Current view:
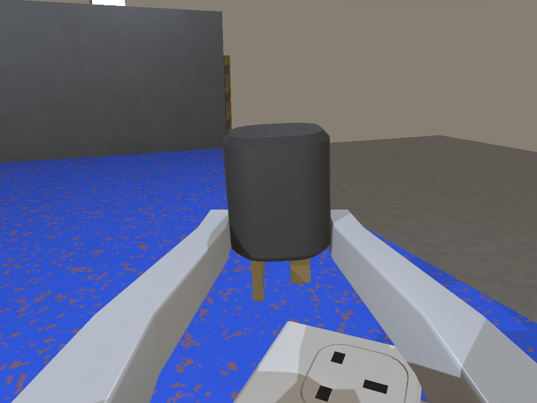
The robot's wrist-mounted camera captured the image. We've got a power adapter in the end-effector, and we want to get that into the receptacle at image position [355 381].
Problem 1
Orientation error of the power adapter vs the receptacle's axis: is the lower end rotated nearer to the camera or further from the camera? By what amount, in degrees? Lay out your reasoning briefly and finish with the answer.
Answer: If it were straight, the power adapter would be seen about 62° from end-on
It's seen about 61° from end-on
Its back end leans 62 - 61 = 1° nearer to the camera, so its lower end points further from the camera
Answer: Further, 1°
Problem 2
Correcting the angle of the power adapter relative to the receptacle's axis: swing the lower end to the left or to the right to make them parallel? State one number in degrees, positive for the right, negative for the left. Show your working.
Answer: Lower end at [282, 282]
50 mm back along its center line: [277, 165]
If it were straight, that would be at [283, 164]
The difference has a component of 6.3 px to the left
At about 2.62 px/mm, that's 6.3 / 2.62 = 2.4 mm
Its back end leans asin(2.4 / 50) = 3° that way, so its lower end points to the right
Answer: -3
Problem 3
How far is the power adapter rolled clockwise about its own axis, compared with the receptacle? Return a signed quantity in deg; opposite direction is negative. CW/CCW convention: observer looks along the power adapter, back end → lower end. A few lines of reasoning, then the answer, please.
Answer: Across its lower end, its midline runs from [254, 283] to [310, 281]
Matched to the receptacle, that would run from [257, 278] to [308, 286]
So it's rolled about 23° anticlockwise
Answer: -23
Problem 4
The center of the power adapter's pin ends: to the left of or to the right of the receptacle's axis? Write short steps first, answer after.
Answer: Lower end at [282, 282], receptacle at [355, 381]
Gap along the axis ≈ 30.0 mm
Pushed straight in, it lands at [281, 344]
Its miss has a component of 75.0 px to the left
Scale that way ≈ 2.46 px/mm
Offset = 75.0 / 2.46 = 30.5 mm
Answer: Left
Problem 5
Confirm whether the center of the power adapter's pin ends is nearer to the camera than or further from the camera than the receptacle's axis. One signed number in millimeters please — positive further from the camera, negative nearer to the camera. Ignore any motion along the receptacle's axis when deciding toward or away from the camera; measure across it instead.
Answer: +18.9
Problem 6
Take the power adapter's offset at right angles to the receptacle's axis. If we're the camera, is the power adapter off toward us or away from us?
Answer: away from us
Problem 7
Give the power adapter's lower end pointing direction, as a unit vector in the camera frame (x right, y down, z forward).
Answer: [0.05, 0.95, 0.31]
